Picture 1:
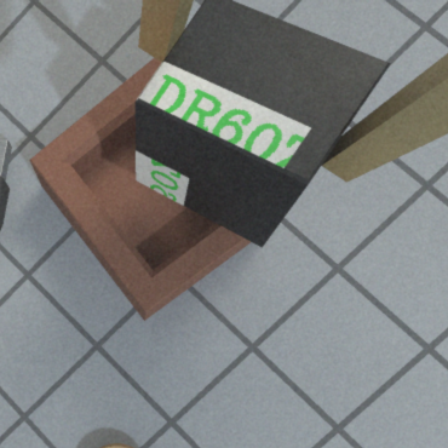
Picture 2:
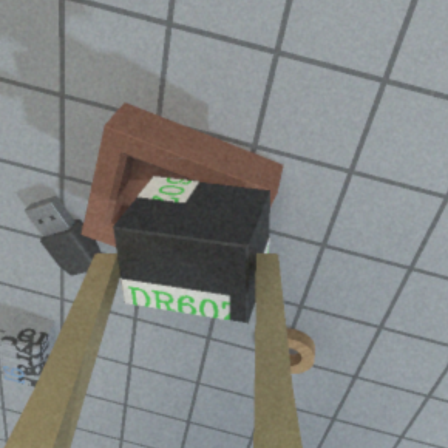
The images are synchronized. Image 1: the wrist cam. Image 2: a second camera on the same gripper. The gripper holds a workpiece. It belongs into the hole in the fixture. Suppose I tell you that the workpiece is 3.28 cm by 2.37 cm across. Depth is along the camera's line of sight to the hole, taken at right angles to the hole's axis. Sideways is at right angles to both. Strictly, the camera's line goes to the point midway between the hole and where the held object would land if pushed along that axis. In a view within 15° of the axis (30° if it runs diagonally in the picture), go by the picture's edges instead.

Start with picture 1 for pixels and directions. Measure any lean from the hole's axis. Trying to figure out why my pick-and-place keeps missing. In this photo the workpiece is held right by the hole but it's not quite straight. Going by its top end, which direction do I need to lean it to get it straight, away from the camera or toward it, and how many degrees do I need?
Toward the camera, 5°
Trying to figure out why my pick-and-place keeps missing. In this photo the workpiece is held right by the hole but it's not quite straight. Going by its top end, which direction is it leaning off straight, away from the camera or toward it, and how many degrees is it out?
Away from the camera, 5°
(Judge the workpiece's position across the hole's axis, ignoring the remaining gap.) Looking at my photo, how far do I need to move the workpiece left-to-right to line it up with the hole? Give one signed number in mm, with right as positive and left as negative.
-16 mm
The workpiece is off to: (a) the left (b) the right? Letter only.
b
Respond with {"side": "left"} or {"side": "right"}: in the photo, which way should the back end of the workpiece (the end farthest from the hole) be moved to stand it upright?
{"side": "right"}
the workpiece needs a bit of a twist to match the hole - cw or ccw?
cw
